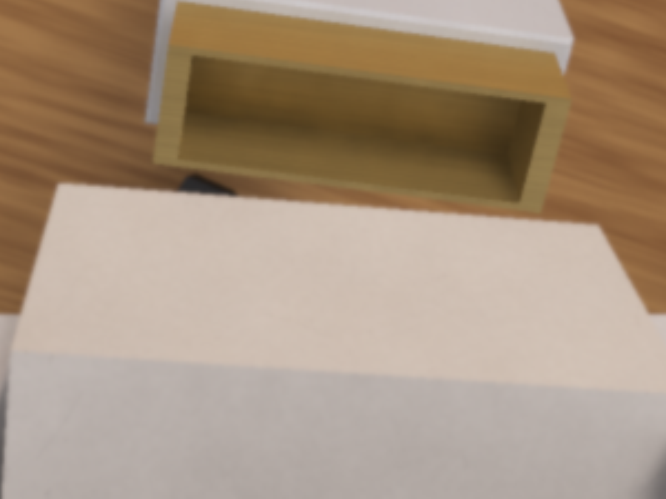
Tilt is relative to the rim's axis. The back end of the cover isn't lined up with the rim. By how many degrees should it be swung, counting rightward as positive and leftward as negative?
-3°
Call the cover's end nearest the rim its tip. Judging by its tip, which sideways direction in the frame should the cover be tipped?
Right
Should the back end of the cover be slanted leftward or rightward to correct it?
It should be slanted leftward.
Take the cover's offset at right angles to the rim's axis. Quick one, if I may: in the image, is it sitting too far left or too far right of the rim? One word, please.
left
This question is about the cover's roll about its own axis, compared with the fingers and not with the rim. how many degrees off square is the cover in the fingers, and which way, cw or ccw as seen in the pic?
7° cw
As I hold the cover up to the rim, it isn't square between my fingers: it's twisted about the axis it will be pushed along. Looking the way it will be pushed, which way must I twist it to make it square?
Counterclockwise
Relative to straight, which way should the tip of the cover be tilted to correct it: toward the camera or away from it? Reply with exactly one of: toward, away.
toward
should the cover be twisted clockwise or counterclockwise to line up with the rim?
clockwise
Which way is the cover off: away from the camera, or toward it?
away
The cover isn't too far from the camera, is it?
Yes, it is.
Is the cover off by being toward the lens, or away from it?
Away from the lens, 3.5 mm.
